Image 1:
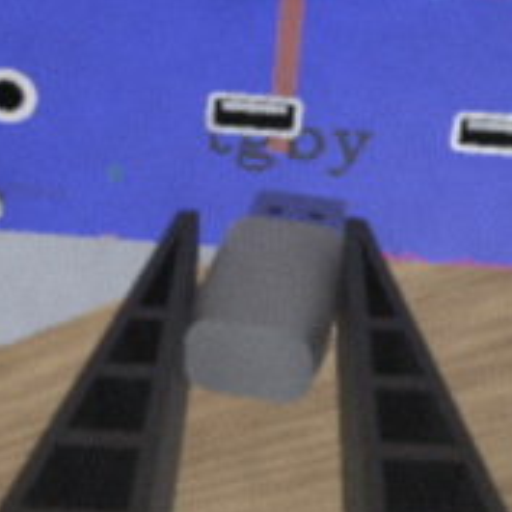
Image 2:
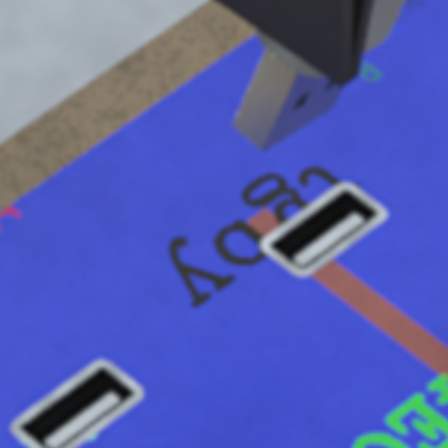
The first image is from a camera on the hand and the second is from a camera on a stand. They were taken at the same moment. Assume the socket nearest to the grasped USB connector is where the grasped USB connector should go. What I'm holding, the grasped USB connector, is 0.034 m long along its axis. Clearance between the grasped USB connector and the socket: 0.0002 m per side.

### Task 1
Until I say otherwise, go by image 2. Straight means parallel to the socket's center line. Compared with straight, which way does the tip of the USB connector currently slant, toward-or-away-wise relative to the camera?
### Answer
Toward the camera
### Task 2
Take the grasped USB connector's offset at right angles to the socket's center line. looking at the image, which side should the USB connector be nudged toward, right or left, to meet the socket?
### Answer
right
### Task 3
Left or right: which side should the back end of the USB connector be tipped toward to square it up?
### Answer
Left
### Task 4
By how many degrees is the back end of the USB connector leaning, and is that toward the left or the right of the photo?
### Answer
11°, toward the right.
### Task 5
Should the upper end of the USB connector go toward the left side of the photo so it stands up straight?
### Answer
Yes
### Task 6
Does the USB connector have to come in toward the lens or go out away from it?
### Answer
out
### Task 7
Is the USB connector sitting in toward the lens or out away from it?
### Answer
in
